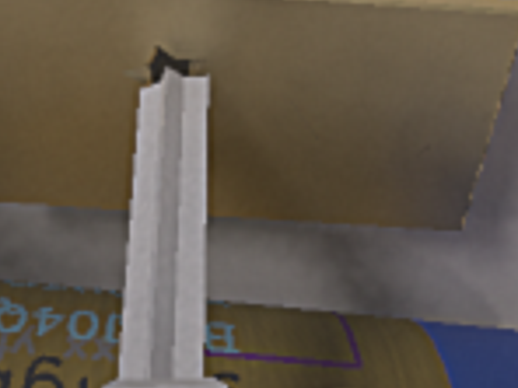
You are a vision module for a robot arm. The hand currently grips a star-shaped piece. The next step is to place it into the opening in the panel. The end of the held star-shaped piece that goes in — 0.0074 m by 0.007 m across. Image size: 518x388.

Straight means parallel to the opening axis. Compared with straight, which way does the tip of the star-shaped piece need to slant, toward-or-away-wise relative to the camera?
Away from the camera
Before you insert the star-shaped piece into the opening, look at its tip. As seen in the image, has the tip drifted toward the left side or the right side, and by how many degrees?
The left side, 3 degrees
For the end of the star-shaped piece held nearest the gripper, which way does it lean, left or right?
right
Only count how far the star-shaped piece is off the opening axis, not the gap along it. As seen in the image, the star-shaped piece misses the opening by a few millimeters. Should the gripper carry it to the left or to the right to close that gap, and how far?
To the left, 1.2 mm
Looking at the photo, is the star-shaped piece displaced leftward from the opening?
No
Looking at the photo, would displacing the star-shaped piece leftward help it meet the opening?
Yes
